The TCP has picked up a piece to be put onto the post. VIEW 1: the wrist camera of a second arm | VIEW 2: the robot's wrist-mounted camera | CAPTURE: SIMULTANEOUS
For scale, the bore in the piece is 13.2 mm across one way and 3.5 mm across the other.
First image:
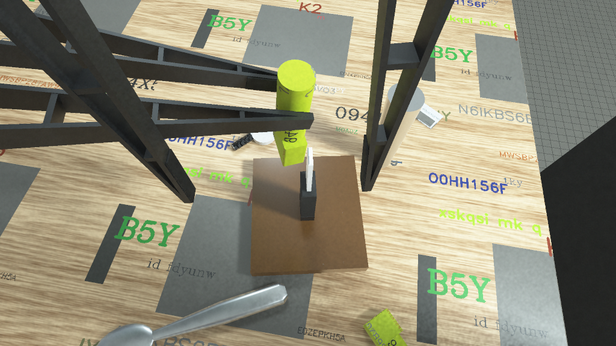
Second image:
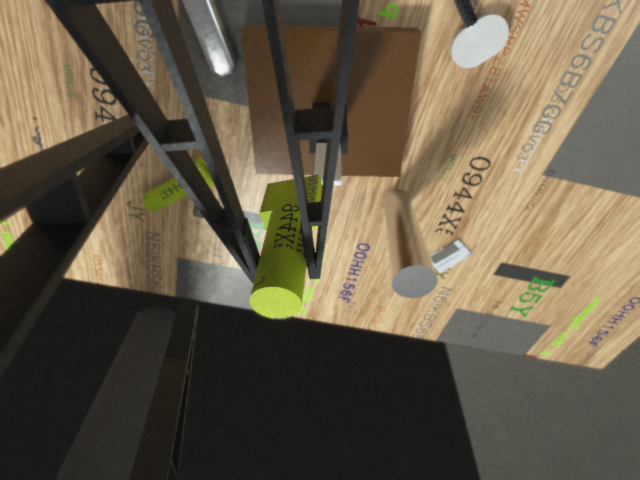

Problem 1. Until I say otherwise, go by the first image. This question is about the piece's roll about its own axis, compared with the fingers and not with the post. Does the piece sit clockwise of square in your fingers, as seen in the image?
No
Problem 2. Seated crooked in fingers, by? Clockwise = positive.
-9.9°
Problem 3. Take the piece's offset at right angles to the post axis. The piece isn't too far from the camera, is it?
No, it isn't.
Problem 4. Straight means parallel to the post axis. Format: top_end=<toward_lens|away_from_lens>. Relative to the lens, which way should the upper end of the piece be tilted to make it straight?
top_end=away_from_lens
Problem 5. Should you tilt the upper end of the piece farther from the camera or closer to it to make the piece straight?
farther
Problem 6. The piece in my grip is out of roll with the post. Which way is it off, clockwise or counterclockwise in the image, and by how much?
Counterclockwise, by 14.7°.
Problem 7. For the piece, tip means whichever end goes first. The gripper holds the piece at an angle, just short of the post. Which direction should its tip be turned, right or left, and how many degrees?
Right, 4.9 degrees
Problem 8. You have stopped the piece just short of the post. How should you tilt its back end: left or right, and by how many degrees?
Left, 4.9°
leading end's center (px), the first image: (287, 147)
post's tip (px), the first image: (310, 155)
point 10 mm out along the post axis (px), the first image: (310, 146)
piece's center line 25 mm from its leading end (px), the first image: (291, 120)
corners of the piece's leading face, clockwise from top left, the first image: (272, 132), (292, 128), (303, 162), (283, 167)
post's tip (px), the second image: (327, 182)
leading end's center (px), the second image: (296, 190)
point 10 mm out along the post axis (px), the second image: (327, 193)
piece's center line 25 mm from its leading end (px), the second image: (288, 233)
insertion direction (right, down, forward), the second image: [0.02, -0.63, 0.78]
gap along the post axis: 30 mm
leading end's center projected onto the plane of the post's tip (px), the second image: (301, 155)
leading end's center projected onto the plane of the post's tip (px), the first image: (289, 173)
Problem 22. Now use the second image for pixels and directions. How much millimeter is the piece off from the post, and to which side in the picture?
13 mm to the left
